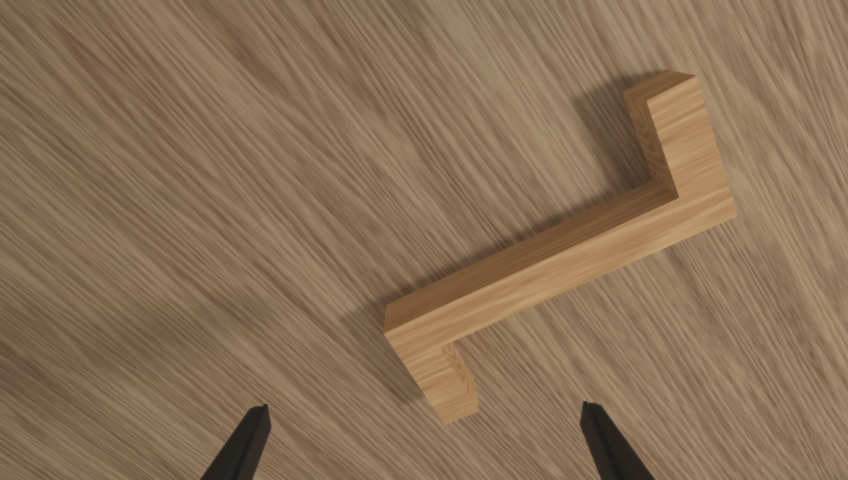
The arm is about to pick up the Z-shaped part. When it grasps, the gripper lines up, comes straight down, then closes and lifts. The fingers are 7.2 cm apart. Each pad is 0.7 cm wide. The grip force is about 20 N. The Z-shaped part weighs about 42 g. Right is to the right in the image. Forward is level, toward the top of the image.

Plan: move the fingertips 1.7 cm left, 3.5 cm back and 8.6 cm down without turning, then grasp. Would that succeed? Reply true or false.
true

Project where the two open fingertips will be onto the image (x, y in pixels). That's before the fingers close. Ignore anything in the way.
(296, 331) and (468, 329)

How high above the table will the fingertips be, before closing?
0.7 cm

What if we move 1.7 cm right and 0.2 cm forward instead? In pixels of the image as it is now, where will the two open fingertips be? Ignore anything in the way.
(342, 408) and (655, 406)
